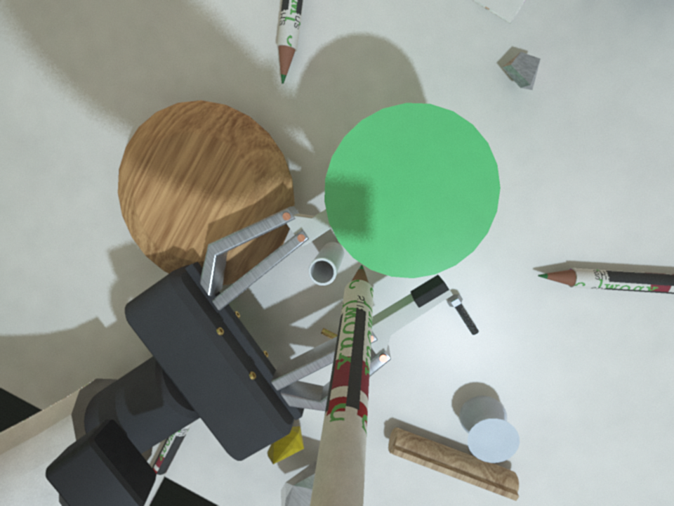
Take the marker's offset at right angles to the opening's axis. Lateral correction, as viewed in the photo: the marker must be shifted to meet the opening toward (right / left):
Left
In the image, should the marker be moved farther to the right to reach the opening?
No
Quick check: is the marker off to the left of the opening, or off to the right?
It's off to the right.
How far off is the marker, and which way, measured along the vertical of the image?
11.3 mm toward the top
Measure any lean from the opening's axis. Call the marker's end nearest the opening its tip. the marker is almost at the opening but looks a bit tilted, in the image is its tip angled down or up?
its tip is angled up.
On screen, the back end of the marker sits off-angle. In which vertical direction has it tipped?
Down
